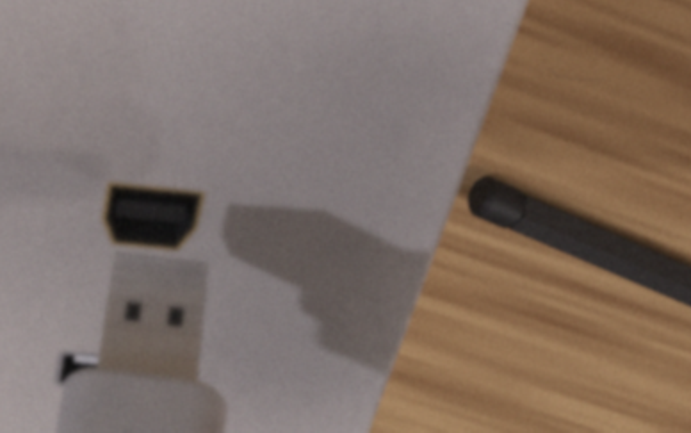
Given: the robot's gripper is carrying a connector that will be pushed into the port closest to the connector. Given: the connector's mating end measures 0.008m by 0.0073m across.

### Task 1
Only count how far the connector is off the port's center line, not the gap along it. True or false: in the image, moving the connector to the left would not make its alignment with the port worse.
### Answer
True
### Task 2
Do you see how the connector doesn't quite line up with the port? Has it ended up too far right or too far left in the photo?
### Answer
It's ended up too far right.
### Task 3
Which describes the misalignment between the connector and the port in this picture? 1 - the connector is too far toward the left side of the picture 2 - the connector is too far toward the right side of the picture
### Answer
2
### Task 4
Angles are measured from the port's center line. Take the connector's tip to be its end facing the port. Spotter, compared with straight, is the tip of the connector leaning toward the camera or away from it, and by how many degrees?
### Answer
Toward the camera, 6°
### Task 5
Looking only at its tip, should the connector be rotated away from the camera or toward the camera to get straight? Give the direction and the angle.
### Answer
Away from the camera, 6°
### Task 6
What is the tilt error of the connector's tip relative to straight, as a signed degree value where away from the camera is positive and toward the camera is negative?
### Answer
-6°
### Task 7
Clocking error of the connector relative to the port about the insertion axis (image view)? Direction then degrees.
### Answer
CCW 6 deg
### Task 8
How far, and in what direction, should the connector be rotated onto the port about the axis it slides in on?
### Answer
6 degrees clockwise
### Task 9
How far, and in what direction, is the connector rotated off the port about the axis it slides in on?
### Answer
6 degrees counterclockwise
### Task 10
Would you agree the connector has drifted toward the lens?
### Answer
Yes
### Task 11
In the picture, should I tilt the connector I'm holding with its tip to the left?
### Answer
Yes
